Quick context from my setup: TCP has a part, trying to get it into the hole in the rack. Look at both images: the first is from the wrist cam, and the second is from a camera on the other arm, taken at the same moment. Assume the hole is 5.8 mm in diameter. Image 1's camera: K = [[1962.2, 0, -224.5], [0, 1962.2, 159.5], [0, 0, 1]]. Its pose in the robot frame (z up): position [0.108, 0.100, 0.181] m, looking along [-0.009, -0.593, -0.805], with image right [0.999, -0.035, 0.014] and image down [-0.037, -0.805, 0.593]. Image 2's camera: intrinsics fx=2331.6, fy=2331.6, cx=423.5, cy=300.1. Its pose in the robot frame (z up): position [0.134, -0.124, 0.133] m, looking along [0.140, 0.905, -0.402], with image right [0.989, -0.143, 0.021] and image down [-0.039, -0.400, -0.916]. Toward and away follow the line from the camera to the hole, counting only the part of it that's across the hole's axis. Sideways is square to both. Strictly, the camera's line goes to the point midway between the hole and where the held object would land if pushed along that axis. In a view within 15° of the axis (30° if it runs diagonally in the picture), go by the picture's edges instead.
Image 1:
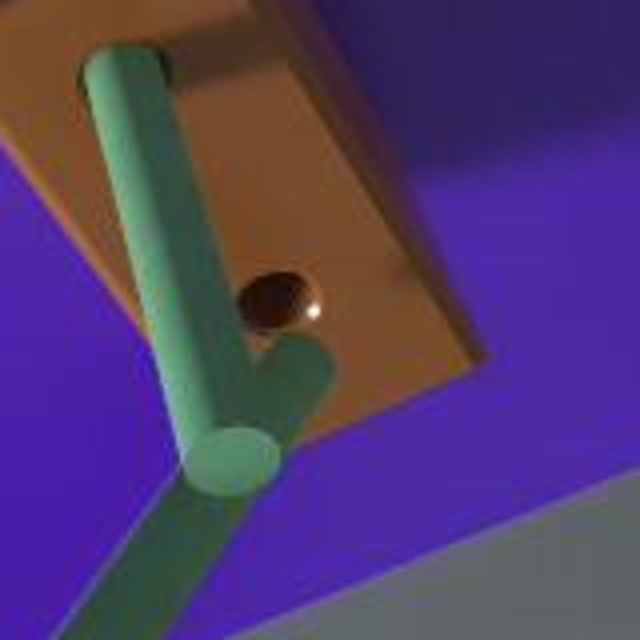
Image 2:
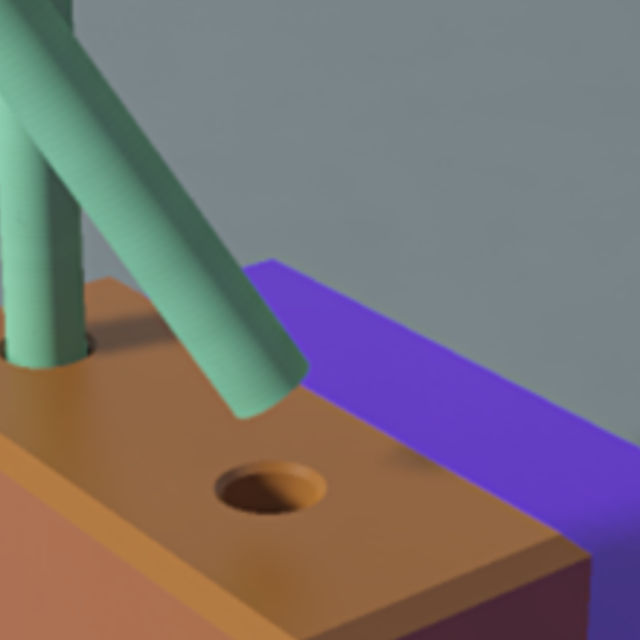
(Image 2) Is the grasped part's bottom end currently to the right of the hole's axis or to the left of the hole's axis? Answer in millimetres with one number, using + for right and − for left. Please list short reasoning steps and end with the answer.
Tip at (273, 389), hole at (270, 487)
Gap along the axis ≈ 6.6 mm
Pushed straight in, it lands at (273, 487)
Its miss has a component of 3.5 px right
Scale that way ≈ 16.61 px/mm
Offset = 3.5 / 16.61 = 0.2 mm
=> 0.2

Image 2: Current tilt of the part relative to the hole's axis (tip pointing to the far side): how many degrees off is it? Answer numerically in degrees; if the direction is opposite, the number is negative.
-5

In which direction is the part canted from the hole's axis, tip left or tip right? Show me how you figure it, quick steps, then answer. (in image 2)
Tip at (273, 389)
20 mm back along its center line: (74, 116)
If it were straight, that would be at (271, 66)
The difference has a component of 198.8 px left
At about 17.88 px/mm, that's 198.8 / 17.88 = 11.1 mm
Its rear end leans asin(11.1 / 20) = 34° that way, so its tip points right
=> Right
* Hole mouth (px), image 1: (277, 304)
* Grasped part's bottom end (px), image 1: (300, 361)
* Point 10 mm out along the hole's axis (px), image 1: (308, 393)
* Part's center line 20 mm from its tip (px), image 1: (197, 508)
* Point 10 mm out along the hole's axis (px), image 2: (269, 336)
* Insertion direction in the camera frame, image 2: [-0.02, 0.92, 0.40]
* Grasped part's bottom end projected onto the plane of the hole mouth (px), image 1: (280, 304)

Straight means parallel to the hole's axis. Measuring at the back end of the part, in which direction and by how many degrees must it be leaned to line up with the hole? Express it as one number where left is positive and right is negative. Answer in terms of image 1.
-28°

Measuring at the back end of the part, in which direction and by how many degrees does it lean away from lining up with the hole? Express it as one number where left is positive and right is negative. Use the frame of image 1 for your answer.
+28°
